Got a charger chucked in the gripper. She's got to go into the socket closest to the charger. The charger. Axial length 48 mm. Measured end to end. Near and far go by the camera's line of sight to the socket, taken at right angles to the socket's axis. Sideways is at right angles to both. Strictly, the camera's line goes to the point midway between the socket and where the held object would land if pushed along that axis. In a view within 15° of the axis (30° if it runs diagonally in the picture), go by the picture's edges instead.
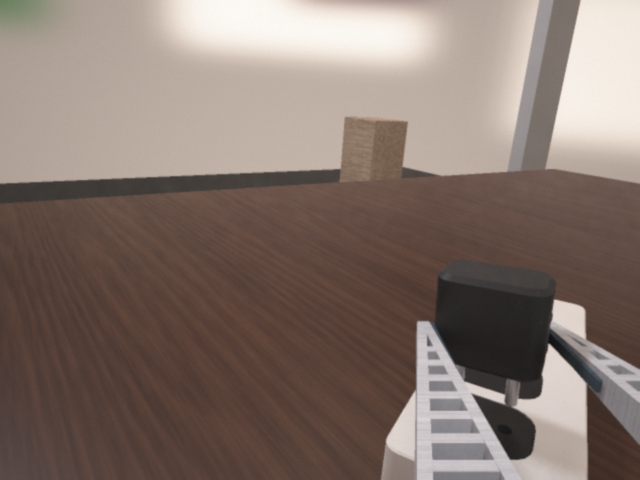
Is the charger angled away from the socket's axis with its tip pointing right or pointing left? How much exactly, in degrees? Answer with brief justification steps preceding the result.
Tip at (483, 395)
30 mm back along its center line: (491, 321)
If it were straight, that would be at (497, 322)
The difference has a component of 6.6 px left
At about 3.08 px/mm, that's 6.6 / 3.08 = 2.1 mm
Its top leans asin(2.1 / 30) = 4° that way, so its tip points right
Answer: Right, 4°
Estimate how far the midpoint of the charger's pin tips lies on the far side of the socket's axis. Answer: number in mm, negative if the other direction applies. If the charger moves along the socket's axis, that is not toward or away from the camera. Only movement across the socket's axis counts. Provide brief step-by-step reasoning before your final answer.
Tip at (483, 395), socket at (477, 419)
Gap along the axis ≈ 7.1 mm
Pushed straight in, it lands at (479, 412)
Its miss has a component of 8.2 px farther from the camera
Scale that way ≈ 1.59 px/mm
Offset = 8.2 / 1.59 = 5.2 mm
Answer: 5.2
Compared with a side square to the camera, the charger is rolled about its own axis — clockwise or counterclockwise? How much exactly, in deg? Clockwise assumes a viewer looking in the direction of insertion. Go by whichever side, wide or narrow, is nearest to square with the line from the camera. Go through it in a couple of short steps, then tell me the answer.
Across its tip, its midline runs from (451, 386) to (516, 405)
Square to the camera, that would run from (450, 389) to (517, 402)
So it's rolled about 9° clockwise
Answer: Clockwise, 9°
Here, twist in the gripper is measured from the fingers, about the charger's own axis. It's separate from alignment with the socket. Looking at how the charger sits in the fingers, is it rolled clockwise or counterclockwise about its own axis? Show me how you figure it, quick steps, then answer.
Across its tip, its midline runs from (451, 386) to (516, 405)
Square in the fingers, that would run from (451, 395) to (514, 395)
So it's rolled about 31° clockwise
Answer: Clockwise
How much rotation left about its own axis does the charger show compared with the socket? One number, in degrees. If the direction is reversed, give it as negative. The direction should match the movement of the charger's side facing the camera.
2
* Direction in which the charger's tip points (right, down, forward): [0.00, 0.96, 0.27]
